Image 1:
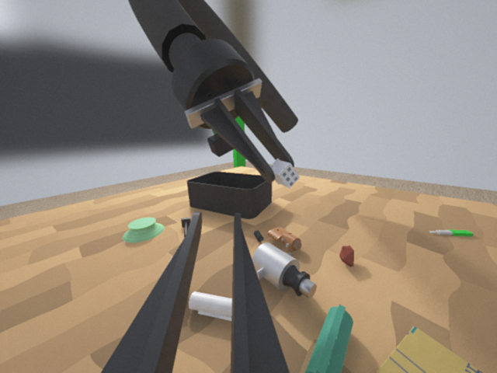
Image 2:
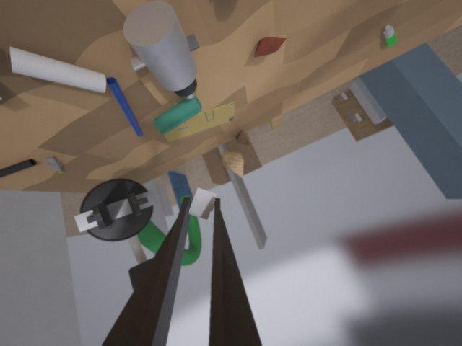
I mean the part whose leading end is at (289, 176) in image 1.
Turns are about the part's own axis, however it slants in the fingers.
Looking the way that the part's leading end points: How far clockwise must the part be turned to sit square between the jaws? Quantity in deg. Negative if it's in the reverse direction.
-16
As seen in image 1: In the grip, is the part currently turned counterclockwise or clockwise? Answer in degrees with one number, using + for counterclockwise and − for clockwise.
16
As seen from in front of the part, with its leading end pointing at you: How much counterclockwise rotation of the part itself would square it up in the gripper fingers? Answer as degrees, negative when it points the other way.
-16
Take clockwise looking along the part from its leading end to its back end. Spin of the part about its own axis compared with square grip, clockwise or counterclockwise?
Counterclockwise
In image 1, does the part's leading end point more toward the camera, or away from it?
Toward
